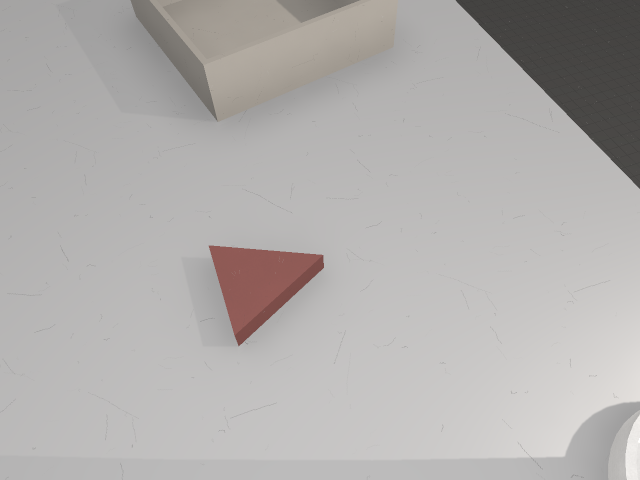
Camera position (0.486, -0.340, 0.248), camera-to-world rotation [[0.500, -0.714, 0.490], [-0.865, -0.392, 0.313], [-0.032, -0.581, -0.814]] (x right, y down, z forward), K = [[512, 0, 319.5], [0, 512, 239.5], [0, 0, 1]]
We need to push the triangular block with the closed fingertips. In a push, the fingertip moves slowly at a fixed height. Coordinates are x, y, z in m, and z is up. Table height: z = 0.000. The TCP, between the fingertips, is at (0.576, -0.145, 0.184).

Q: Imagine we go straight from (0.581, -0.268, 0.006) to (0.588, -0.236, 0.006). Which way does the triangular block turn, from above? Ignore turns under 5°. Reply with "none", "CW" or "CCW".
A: none
